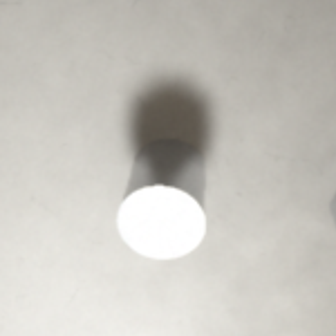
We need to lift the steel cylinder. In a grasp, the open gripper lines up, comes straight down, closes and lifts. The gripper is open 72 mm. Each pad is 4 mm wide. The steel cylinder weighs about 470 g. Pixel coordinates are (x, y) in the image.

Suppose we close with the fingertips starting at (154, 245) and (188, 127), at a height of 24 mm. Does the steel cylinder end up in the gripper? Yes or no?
Yes
